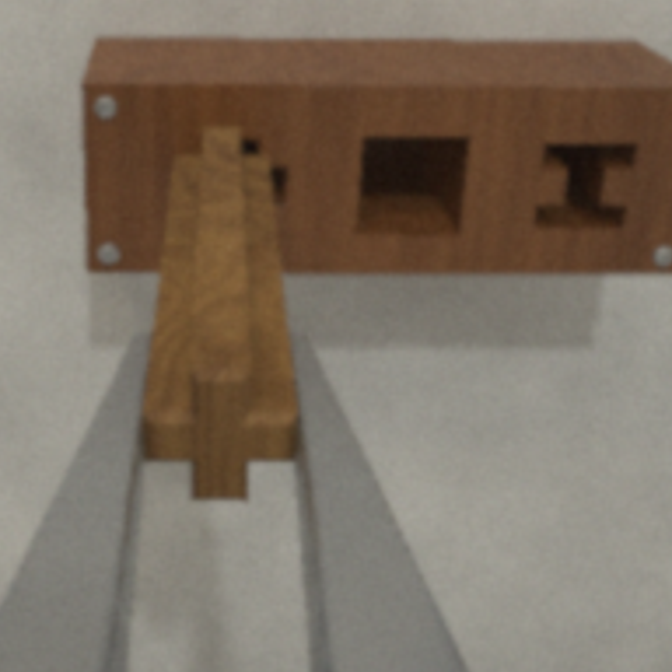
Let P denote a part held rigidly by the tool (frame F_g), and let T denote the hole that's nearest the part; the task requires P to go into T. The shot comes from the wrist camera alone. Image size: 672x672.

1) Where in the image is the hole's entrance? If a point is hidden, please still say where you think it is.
(238, 185)

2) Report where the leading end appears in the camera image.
(221, 170)

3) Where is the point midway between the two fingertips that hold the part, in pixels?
(220, 350)

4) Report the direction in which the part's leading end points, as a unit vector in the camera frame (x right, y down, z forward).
[0.02, -0.36, 0.93]

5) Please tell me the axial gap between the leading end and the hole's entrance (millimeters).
1.5

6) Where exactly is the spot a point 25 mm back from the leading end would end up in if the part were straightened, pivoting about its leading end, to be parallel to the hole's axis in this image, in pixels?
(225, 211)

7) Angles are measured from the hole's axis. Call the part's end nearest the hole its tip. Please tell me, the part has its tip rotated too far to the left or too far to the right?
Too far to the right.

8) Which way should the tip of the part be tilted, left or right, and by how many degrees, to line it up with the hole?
Left, 2 degrees

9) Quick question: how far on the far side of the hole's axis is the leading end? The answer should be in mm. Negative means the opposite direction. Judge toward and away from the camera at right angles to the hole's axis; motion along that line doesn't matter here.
-4.9
